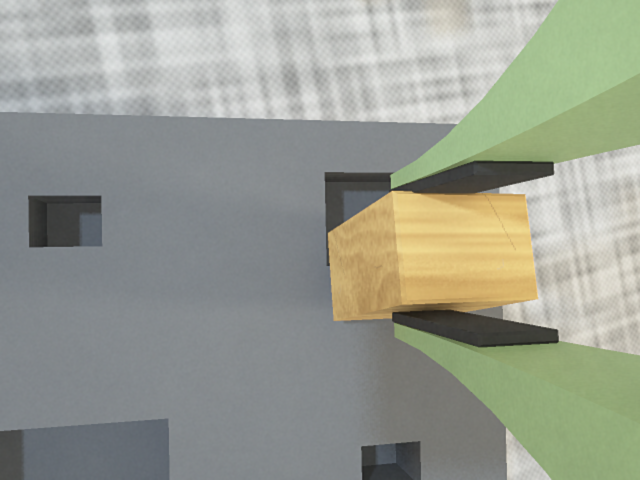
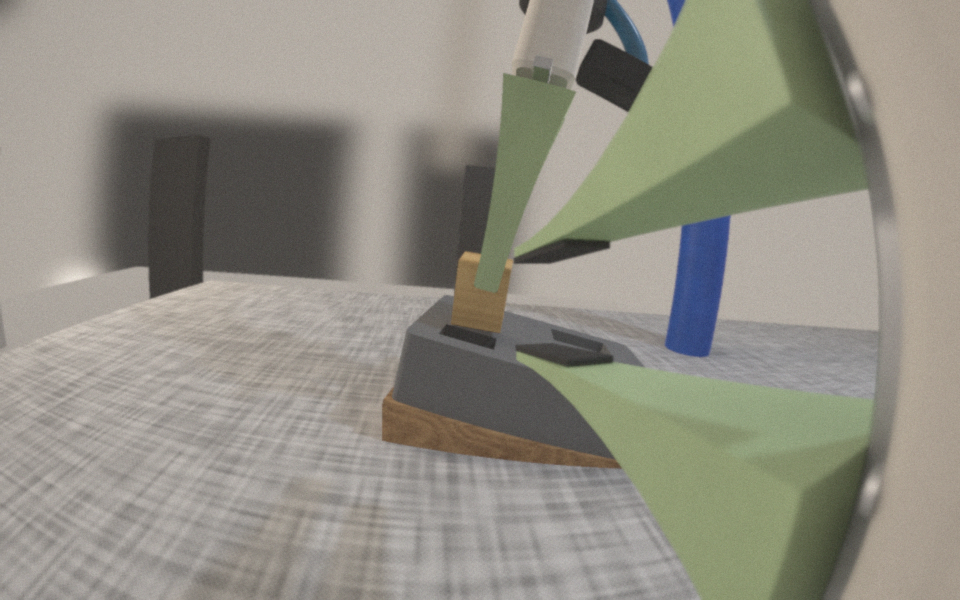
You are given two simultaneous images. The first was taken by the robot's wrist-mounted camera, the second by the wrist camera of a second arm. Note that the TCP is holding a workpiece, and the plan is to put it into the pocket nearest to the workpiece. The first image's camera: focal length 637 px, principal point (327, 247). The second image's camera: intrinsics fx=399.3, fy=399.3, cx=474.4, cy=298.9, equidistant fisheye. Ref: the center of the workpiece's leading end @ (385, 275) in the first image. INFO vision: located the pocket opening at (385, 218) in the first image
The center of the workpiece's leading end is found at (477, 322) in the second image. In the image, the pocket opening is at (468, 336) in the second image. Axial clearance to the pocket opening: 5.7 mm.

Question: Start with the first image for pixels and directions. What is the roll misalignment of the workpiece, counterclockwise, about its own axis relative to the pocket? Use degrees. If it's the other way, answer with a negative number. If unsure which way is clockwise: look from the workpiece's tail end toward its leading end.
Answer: 0
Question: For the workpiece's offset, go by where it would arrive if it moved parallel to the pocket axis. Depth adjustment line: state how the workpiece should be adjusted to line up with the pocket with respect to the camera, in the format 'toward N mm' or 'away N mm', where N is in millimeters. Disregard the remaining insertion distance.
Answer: away 3 mm
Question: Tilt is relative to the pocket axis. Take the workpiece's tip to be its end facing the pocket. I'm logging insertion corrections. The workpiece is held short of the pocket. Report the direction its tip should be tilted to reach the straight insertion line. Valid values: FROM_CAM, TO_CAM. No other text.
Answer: FROM_CAM
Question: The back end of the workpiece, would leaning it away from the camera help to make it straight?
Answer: No
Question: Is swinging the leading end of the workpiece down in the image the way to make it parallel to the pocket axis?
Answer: no
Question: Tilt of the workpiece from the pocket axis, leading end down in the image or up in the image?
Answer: down
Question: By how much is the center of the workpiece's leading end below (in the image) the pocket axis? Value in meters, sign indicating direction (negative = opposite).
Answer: +0.015
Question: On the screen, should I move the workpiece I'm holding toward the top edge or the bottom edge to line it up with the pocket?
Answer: top
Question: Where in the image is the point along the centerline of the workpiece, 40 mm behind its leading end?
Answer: (465, 246)
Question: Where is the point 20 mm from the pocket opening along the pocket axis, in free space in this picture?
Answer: (411, 213)
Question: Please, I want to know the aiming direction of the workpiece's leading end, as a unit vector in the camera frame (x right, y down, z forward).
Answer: [-0.31, 0.18, 0.93]
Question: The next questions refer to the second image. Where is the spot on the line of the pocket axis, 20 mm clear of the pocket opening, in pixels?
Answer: (477, 304)
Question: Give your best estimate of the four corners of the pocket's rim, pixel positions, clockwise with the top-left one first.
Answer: (446, 323), (496, 338), (494, 350), (438, 333)
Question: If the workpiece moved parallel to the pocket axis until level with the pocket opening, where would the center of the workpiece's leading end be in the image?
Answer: (475, 331)
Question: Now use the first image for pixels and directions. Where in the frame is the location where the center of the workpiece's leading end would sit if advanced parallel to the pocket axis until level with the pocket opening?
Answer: (379, 275)
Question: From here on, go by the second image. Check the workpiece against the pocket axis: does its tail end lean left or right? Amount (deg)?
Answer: left, 6°
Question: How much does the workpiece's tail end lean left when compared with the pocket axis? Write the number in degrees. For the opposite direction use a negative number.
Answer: +6
